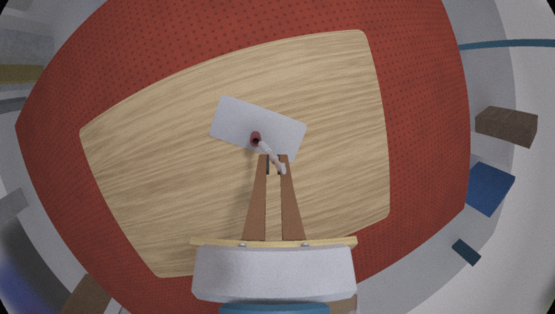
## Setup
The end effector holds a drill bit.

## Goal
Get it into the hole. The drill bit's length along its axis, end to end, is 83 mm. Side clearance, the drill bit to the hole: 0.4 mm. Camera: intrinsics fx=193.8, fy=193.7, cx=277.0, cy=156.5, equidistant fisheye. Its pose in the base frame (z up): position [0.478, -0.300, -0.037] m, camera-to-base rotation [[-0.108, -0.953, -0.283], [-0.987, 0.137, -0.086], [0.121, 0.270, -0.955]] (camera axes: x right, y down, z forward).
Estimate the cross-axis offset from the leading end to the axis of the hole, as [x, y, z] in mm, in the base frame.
[0.3, 5.7, 0.0]

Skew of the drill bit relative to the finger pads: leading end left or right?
left

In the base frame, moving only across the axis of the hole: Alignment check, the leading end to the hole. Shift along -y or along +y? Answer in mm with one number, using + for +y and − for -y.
5.7

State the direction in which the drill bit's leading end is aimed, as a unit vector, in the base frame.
[0.02, 0.14, -0.99]

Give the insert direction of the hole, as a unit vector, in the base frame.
[0.00, 0.00, -1.00]

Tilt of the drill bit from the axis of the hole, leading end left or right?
left

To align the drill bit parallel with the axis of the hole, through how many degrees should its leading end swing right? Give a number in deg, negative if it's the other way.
8

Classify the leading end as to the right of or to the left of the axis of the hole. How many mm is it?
right, 5.7 mm

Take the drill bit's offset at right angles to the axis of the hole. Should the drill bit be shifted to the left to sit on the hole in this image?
Yes

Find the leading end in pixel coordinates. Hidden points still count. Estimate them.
(261, 144)

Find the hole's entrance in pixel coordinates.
(255, 141)

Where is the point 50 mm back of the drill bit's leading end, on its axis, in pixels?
(272, 156)

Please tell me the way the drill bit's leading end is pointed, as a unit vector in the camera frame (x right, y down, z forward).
[-0.26, -0.26, 0.93]

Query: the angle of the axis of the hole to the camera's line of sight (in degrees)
11°

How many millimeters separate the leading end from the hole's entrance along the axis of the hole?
Can't tell exactly from nearly end-on: roughly 11 to 35 mm. A side view would settle it.

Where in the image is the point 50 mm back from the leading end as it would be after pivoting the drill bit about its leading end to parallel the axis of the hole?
(263, 156)

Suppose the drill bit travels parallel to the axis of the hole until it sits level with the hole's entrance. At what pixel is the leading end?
(260, 140)
